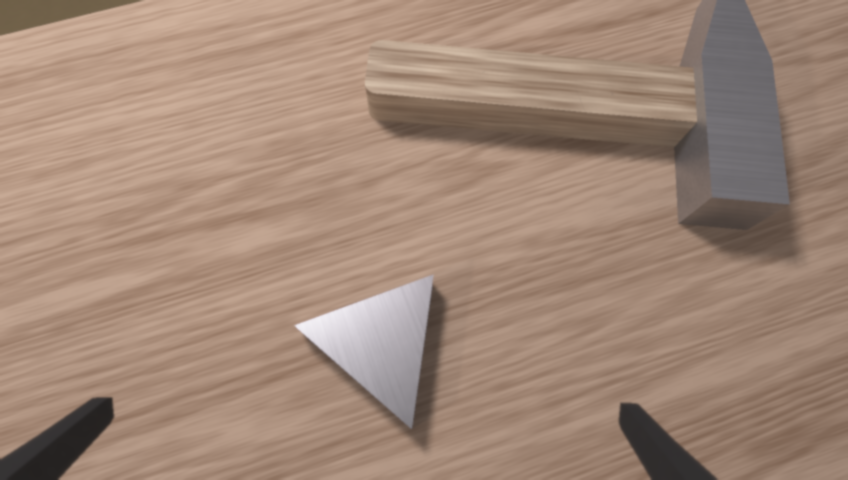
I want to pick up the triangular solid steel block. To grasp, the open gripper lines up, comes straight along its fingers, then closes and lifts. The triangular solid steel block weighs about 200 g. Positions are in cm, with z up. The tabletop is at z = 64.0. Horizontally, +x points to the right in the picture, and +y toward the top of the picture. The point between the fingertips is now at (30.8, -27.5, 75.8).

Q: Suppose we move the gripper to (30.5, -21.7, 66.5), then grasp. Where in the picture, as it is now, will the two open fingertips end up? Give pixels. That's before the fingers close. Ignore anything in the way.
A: (245, 264) and (517, 268)

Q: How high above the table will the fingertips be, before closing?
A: 2.5 cm

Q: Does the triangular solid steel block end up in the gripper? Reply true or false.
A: false

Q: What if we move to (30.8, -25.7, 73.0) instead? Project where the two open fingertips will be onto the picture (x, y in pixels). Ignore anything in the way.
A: (176, 341) and (577, 345)

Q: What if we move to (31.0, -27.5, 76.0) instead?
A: (120, 406) and (633, 412)

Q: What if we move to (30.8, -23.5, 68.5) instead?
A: (233, 299) and (538, 303)

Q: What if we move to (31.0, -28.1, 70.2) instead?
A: (209, 435) and (566, 438)

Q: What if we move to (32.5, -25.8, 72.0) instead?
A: (249, 351) and (626, 356)

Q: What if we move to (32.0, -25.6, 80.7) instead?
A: (56, 253) and (796, 263)

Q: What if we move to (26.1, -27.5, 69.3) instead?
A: (66, 415) and (407, 418)
